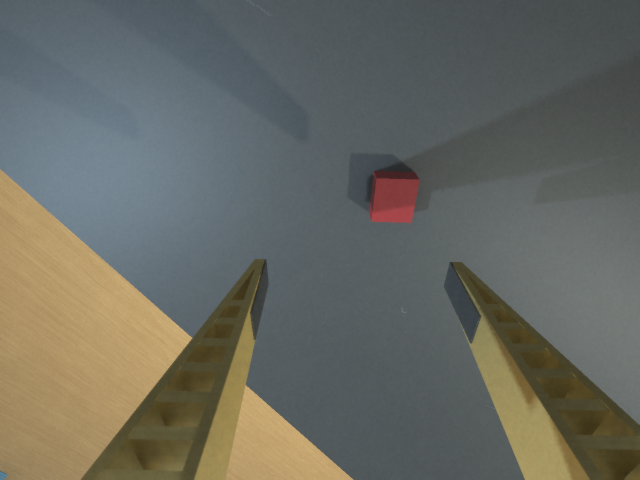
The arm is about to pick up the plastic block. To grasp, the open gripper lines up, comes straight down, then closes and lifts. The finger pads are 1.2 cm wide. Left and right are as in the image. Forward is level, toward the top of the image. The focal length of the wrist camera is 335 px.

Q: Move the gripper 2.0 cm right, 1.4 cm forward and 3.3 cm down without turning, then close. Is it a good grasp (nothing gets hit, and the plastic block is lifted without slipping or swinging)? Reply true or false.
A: false

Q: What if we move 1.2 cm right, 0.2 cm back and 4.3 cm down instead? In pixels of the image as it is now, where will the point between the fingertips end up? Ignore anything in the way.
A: (372, 226)

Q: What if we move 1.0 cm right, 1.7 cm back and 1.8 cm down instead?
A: (372, 278)

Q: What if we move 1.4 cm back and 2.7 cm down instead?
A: (351, 262)

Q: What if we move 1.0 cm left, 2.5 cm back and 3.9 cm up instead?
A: (332, 397)

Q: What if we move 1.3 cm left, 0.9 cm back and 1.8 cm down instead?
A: (325, 264)

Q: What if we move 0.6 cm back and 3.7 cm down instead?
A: (350, 238)

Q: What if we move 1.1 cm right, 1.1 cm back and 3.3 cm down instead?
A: (372, 250)
